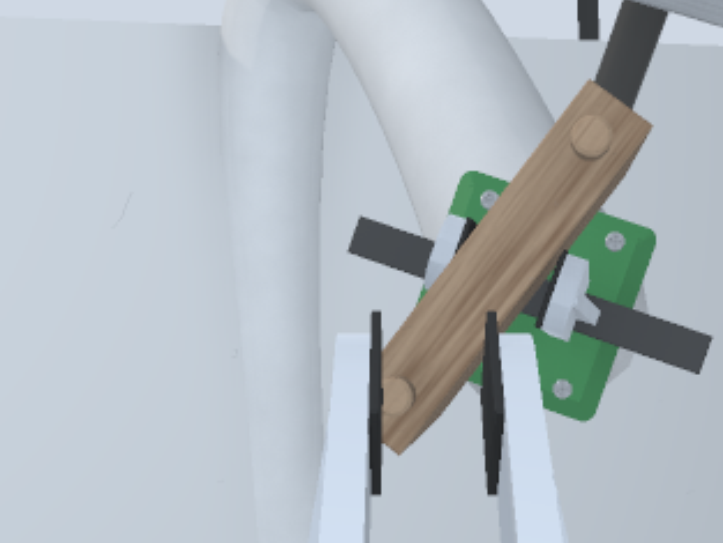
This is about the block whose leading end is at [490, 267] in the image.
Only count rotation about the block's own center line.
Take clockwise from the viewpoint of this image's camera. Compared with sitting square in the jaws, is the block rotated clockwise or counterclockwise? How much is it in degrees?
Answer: clockwise, 18 deg
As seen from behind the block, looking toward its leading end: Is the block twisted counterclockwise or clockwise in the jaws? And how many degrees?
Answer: counterclockwise, 18 deg
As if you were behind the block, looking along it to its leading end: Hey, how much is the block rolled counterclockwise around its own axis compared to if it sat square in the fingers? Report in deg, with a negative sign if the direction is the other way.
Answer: 18
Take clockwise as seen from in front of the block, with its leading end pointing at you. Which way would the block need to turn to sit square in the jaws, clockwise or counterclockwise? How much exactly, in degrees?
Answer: counterclockwise, 18 deg
